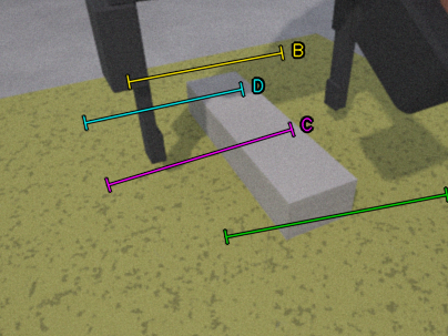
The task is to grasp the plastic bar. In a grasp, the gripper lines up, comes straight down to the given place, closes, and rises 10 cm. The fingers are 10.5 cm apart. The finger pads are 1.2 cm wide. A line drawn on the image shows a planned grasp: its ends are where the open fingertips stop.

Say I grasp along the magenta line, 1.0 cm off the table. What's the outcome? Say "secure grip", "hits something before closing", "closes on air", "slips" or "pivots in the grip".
secure grip
